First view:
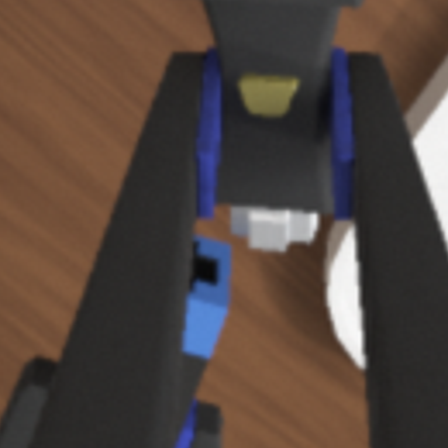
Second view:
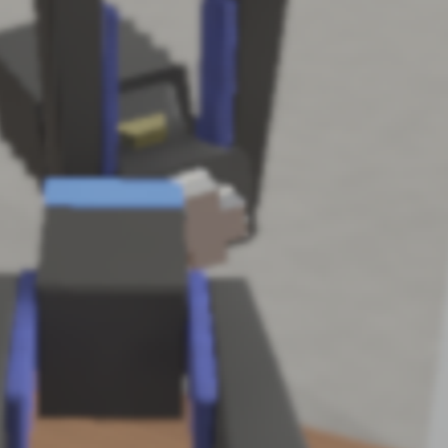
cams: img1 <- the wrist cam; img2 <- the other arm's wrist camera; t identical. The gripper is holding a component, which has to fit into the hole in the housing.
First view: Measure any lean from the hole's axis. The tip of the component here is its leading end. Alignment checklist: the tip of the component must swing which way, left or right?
left
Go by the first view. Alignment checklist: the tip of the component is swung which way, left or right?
right
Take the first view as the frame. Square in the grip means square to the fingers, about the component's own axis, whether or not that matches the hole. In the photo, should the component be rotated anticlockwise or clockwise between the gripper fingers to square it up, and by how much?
It should be rotated 10° anticlockwise between the fingers.
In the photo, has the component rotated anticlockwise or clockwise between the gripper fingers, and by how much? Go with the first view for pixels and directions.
It has rotated 10° clockwise between the fingers.
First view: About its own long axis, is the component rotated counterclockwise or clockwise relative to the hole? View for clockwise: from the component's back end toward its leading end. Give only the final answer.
Clockwise
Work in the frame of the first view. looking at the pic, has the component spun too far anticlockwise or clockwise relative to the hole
clockwise
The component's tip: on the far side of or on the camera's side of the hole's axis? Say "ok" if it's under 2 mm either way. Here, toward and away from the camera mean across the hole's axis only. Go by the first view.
Far side
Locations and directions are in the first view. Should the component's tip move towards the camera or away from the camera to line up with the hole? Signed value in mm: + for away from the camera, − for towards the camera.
-2.4
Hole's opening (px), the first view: (172, 259)
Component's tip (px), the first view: (274, 230)
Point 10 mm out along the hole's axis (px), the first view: (201, 177)
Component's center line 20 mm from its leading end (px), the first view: (276, 48)
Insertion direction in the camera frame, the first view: [-0.29, 0.84, 0.47]
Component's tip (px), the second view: (207, 230)
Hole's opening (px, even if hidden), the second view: (113, 242)
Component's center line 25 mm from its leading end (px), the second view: (126, 146)
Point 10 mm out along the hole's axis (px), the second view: (113, 203)
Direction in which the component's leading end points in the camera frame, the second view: [0.25, 0.42, -0.87]
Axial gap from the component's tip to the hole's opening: 6.0 mm
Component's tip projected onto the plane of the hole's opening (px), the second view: (209, 255)
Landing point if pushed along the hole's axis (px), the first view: (256, 277)
